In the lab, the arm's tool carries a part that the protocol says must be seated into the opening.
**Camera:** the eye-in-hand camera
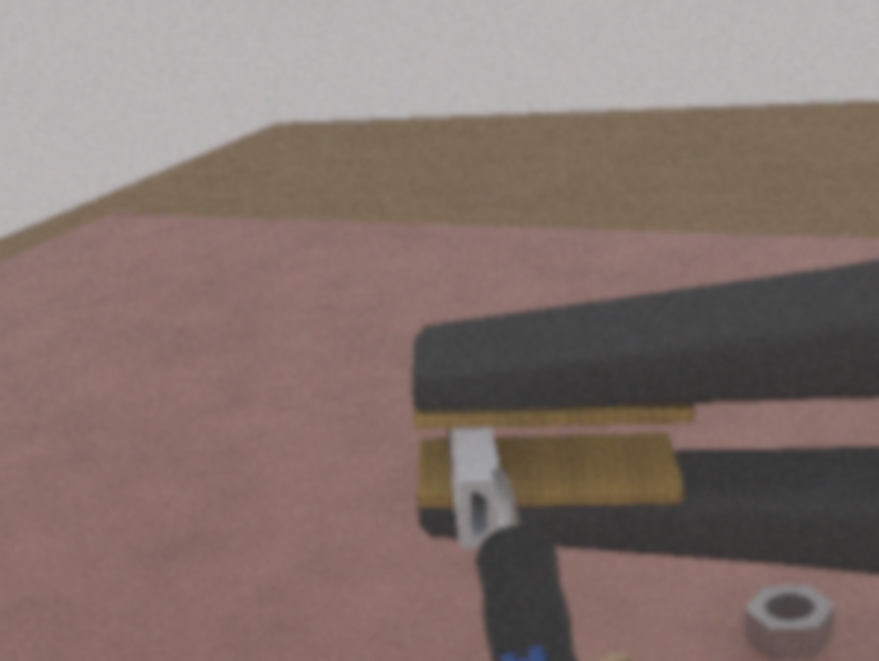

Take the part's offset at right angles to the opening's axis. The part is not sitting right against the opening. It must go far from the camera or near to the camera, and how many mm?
Far from the camera, by 8.9 mm.
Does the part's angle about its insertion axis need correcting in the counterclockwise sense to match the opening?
No.
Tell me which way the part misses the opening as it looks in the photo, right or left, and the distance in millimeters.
Right, 3.8 millimeters
